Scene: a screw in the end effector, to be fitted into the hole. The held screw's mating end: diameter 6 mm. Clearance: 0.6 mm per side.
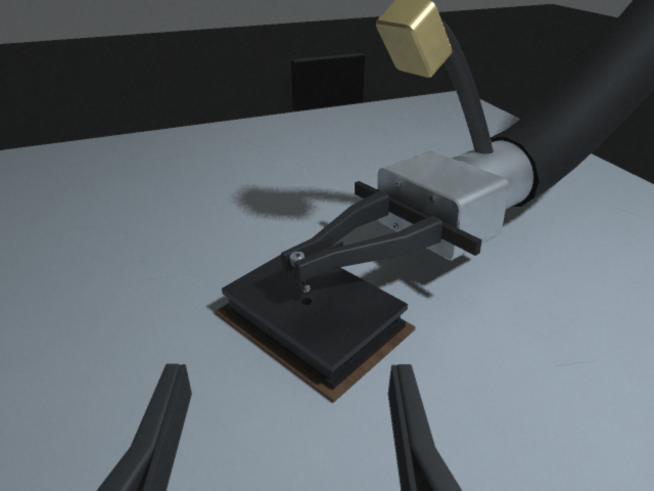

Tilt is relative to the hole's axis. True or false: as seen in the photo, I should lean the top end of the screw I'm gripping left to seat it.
False
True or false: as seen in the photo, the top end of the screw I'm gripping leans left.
True
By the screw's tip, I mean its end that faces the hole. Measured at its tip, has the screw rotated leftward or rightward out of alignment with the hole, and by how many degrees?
Rightward, 11.0°
